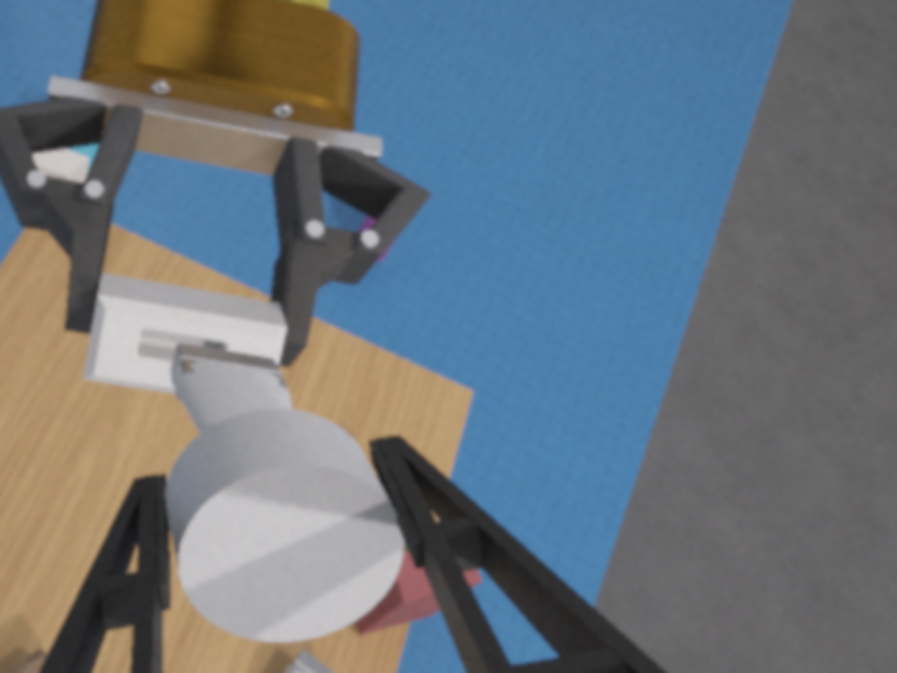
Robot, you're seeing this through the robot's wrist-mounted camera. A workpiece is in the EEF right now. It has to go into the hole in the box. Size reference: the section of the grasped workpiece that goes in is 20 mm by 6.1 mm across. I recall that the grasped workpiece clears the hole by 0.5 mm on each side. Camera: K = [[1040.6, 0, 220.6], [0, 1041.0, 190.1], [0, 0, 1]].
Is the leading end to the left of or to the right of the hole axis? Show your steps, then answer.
Leading end at (221, 363), hole at (181, 350)
Gap along the axis ≈ 49.6 mm
Pushed straight in, it lands at (211, 284)
Its miss has a component of 35.4 px to the right
Scale that way ≈ 4.13 px/mm
Offset = 35.4 / 4.13 = 8.6 mm
Answer: right
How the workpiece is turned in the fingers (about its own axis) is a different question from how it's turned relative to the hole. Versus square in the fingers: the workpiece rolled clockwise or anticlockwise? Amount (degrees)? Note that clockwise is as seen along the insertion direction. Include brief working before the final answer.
Across its leading end, its midline runs from (174, 355) to (268, 370)
Square in the fingers, that would run from (173, 373) to (269, 353)
So it's rolled about 23° clockwise
Answer: 23° clockwise
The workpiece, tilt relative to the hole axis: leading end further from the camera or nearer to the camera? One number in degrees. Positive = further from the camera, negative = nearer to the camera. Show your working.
If it were straight, the workpiece would be seen about 23° from end-on
It's seen about 29° from end-on
Its back end leans 29 - 23 = 6° further from the camera, so its leading end points nearer to the camera
Answer: -6
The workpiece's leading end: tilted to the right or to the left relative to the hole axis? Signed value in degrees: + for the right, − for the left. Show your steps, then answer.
Leading end at (221, 363)
50 mm back along its center line: (279, 518)
If it were straight, that would be at (239, 494)
The difference has a component of 37.7 px to the right
At about 6.73 px/mm, that's 37.7 / 6.73 = 5.6 mm
Its back end leans asin(5.6 / 50) = 6° that way, so its leading end points to the left
Answer: -6
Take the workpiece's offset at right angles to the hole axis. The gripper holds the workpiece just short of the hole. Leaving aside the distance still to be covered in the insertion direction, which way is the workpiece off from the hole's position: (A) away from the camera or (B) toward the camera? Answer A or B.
B
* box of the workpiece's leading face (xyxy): [171, 342, 271, 383]
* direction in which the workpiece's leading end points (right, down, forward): [-0.17, -0.31, 0.94]
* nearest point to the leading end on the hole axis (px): (184, 444)
